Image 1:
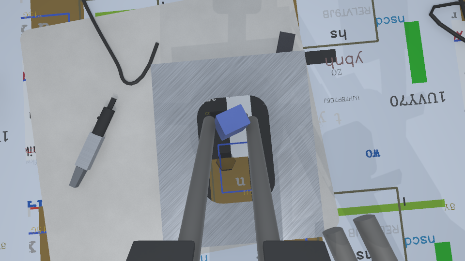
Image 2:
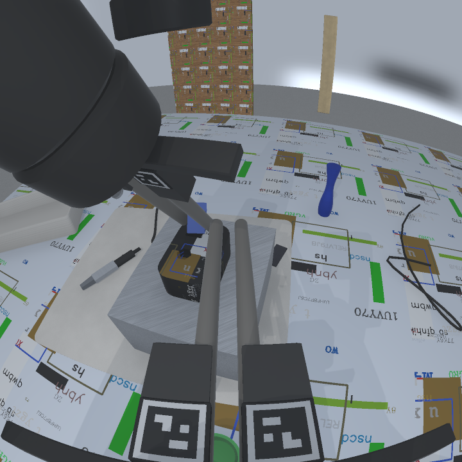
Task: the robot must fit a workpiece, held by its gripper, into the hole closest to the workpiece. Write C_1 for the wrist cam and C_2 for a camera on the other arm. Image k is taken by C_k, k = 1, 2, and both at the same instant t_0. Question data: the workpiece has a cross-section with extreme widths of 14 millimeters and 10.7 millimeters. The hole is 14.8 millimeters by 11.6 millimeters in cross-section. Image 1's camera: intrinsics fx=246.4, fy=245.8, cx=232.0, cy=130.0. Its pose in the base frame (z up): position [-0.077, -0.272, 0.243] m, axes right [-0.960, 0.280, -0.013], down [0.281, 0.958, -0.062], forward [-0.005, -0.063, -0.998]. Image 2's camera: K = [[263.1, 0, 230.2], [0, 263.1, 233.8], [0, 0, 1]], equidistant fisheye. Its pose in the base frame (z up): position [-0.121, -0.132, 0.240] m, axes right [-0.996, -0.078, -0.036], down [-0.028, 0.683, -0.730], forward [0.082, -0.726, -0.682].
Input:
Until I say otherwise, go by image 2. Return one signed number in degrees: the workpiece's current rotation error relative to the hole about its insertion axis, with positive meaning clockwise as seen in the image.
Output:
-21.3
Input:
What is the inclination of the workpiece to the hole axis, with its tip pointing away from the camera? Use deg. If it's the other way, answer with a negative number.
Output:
-1.0
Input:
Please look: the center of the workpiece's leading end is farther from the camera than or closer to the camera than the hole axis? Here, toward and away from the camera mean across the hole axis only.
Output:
Closer
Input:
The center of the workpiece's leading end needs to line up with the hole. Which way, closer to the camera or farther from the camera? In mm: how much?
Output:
Farther, 6.5 mm
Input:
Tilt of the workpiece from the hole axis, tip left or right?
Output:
Left
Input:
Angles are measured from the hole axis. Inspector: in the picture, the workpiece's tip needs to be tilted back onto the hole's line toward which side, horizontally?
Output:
Right
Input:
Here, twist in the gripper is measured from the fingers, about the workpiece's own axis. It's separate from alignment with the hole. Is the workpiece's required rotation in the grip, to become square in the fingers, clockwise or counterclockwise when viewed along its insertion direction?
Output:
Clockwise
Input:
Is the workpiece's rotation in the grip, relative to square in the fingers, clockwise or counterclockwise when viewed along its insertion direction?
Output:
Counterclockwise
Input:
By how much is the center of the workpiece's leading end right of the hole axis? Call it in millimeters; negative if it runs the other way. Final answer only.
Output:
0.7
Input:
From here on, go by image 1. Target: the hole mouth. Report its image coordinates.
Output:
(222, 120)
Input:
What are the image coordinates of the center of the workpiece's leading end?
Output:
(228, 127)
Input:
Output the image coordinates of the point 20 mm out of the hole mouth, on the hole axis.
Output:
(220, 116)
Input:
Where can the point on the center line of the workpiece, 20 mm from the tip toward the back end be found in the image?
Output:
(232, 120)
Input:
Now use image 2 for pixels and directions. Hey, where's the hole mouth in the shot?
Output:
(195, 232)
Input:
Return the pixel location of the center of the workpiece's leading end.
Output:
(195, 229)
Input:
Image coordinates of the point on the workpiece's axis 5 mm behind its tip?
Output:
(196, 224)
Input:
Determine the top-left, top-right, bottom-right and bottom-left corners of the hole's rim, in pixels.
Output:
(190, 226), (206, 229), (201, 238), (184, 235)
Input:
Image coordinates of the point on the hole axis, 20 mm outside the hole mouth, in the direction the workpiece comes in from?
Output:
(192, 213)
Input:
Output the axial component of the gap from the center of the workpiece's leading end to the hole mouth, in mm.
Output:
9.2 mm
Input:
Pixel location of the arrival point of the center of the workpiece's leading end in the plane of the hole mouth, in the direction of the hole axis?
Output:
(197, 237)
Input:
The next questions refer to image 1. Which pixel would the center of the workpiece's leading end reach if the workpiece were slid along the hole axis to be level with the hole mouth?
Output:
(229, 128)
